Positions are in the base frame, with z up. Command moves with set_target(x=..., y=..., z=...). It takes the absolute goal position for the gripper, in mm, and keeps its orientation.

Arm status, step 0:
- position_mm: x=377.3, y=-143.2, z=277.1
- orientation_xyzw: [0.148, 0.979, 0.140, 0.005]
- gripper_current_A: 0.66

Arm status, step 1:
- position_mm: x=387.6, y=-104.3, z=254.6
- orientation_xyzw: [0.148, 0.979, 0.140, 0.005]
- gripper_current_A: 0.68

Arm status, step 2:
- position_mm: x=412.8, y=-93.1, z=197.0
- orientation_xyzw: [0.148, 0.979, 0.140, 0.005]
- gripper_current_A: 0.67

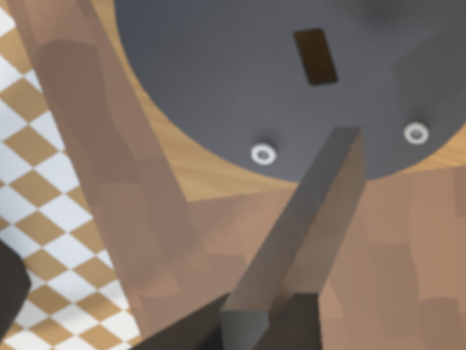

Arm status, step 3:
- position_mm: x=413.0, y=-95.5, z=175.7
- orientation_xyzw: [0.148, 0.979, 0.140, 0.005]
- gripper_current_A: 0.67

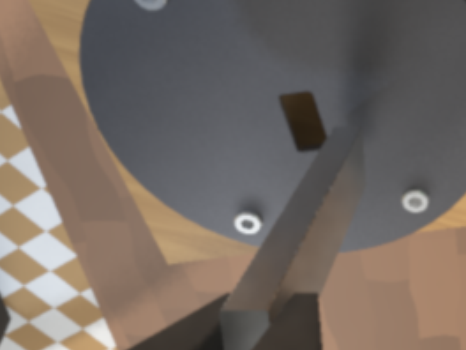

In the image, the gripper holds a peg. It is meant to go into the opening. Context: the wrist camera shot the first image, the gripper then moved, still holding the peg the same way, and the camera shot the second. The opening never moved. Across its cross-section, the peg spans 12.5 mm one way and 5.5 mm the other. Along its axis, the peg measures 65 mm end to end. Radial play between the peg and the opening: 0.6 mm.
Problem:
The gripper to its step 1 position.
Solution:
set_target(x=387.6, y=-104.3, z=254.6)
